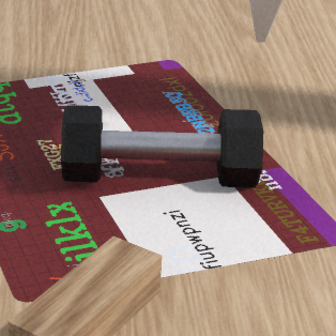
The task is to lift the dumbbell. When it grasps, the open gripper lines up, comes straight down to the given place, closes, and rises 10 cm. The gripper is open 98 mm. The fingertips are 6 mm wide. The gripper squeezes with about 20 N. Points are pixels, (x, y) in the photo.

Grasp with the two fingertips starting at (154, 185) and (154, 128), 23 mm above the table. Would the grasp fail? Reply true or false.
false
